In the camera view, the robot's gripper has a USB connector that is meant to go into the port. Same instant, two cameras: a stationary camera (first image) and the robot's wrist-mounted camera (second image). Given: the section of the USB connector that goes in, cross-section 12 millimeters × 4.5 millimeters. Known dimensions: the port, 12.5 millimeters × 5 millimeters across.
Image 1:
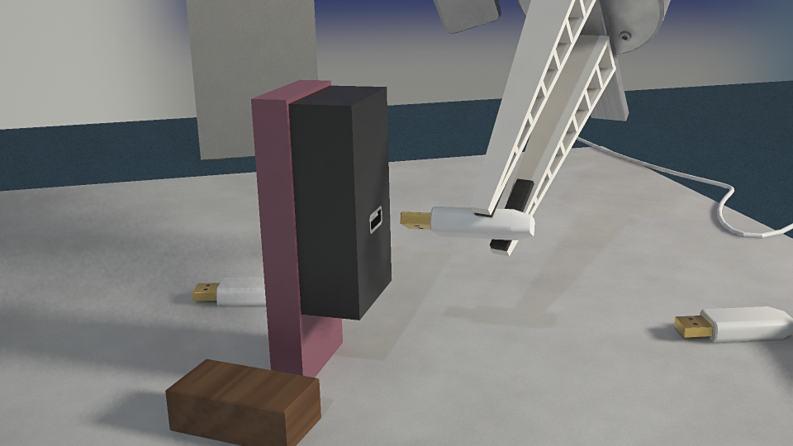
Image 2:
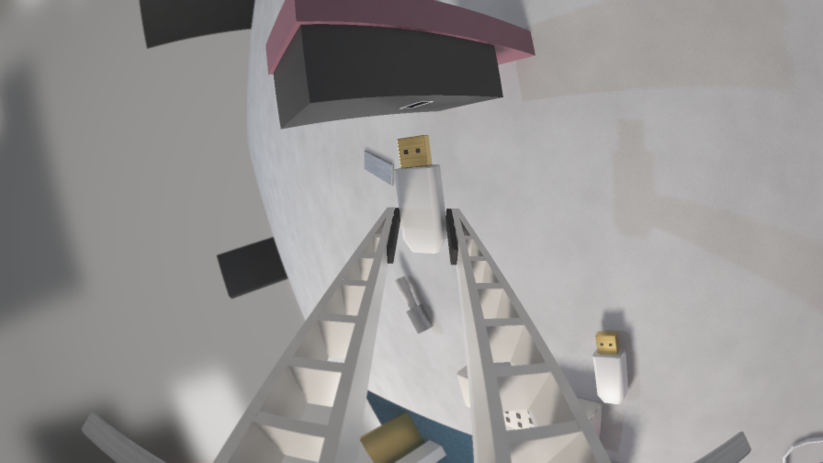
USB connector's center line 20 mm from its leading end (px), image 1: (457, 222)
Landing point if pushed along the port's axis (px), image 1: (373, 218)
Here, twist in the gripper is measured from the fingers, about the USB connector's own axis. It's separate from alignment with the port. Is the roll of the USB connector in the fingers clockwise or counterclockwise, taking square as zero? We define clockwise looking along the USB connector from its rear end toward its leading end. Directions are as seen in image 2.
Counterclockwise
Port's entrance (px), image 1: (375, 219)
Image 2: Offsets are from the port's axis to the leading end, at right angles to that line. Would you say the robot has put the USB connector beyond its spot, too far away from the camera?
Yes
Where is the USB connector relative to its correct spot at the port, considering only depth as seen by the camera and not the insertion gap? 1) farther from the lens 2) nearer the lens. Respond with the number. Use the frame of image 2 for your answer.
1
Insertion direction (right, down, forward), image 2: [-0.15, -0.95, -0.28]
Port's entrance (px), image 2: (415, 104)
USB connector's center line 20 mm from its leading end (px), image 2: (418, 186)
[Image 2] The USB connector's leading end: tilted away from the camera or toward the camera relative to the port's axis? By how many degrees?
1° away
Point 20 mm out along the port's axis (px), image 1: (427, 223)
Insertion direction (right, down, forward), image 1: [-0.96, -0.07, 0.28]
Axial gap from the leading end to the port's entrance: 12.2 mm
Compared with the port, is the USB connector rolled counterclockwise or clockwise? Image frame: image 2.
Clockwise
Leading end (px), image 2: (412, 136)
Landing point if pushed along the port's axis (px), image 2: (407, 106)
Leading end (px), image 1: (404, 220)
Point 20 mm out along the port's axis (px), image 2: (423, 155)
